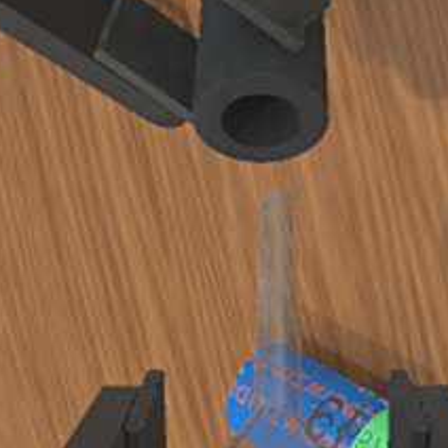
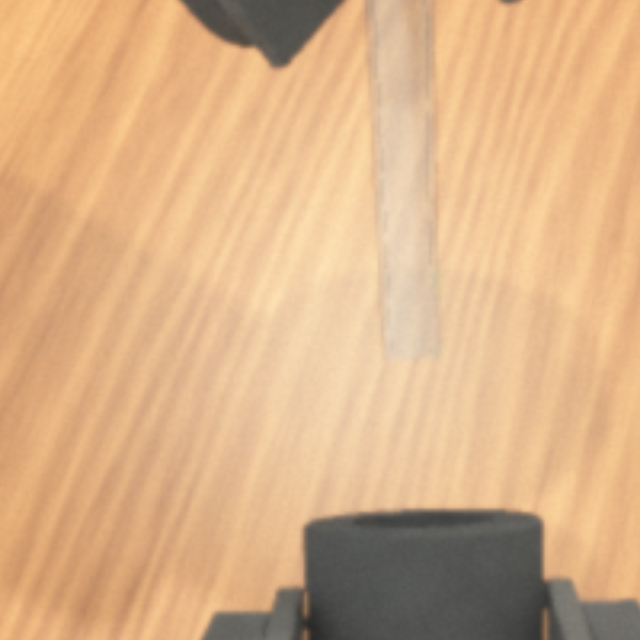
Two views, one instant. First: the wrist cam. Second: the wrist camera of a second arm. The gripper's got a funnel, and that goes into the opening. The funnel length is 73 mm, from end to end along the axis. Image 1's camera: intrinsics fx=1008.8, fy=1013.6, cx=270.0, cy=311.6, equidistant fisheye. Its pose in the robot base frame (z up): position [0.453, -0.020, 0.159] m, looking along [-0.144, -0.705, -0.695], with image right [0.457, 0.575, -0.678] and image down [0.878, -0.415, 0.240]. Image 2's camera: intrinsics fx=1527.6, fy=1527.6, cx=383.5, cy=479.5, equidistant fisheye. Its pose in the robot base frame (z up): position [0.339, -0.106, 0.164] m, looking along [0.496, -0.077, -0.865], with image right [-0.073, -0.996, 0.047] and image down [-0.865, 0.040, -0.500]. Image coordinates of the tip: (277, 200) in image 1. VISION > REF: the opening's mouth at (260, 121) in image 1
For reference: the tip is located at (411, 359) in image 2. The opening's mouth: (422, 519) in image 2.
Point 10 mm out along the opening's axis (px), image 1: (260, 171)
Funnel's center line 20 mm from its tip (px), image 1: (277, 315)
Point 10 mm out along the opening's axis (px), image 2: (419, 408)
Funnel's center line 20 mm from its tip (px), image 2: (404, 141)
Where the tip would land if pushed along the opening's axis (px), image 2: (416, 516)
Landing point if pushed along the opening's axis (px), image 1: (277, 127)
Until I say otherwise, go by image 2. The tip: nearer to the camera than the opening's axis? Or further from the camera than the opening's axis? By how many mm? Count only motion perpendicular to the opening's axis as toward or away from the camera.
2.9 mm further
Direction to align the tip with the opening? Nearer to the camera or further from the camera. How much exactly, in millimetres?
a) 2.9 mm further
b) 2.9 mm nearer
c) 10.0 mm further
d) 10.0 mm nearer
b
